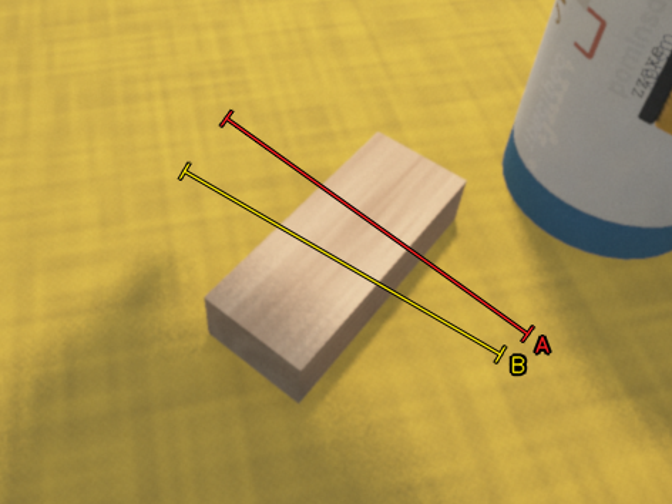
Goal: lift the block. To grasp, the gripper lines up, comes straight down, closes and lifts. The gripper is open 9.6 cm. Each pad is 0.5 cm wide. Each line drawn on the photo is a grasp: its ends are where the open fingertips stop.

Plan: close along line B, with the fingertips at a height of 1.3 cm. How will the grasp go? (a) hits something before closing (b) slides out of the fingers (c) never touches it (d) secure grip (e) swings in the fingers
d
